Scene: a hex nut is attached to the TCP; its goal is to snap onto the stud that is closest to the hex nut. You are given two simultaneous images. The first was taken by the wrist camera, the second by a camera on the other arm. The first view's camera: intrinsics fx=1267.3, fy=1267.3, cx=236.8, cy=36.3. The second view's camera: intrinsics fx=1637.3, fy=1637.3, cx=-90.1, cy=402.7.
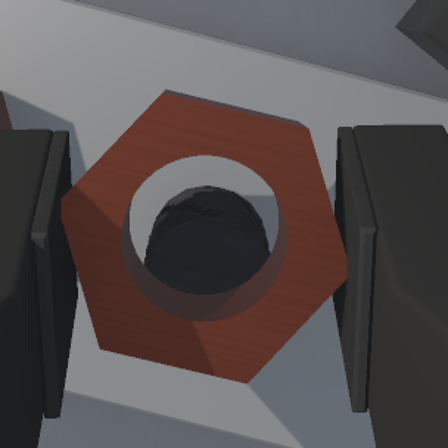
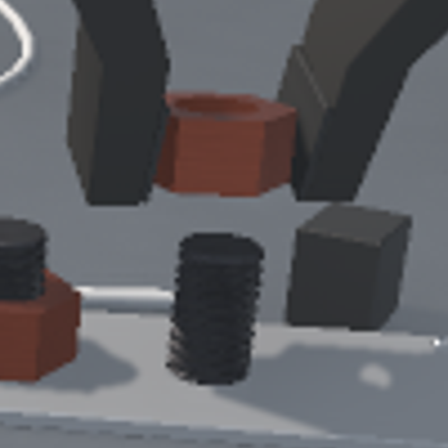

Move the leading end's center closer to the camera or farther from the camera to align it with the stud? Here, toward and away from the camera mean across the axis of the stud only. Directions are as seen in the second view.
Closer
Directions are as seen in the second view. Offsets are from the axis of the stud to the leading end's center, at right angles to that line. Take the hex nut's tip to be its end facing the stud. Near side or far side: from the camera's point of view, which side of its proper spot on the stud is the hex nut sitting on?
Far side
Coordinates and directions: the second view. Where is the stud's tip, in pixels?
(222, 244)
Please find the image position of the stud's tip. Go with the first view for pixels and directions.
(208, 284)
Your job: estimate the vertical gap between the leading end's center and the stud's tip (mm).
9.6 mm
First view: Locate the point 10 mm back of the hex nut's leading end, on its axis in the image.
(204, 233)
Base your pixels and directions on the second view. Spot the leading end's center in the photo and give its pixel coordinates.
(209, 179)
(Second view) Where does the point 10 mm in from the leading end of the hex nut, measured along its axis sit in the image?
(214, 125)
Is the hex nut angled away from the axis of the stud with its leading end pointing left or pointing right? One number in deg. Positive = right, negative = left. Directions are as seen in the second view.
1
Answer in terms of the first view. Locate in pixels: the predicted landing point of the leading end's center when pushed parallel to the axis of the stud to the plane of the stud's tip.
(204, 204)
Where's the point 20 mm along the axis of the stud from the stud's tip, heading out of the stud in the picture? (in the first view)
(209, 331)
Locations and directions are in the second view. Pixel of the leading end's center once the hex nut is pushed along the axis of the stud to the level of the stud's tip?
(203, 228)
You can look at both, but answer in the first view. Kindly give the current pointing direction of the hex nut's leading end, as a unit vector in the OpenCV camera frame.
[-0.03, 0.01, 1.00]
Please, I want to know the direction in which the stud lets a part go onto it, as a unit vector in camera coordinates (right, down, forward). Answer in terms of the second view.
[-0.03, 0.91, 0.41]
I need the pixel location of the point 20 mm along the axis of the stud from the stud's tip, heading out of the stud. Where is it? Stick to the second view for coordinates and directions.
(234, 137)
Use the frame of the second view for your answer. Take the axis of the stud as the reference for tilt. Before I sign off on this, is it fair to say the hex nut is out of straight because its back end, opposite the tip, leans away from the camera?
Yes
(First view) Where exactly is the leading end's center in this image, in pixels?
(204, 220)
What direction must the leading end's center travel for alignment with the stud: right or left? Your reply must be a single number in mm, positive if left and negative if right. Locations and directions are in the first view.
-0.5
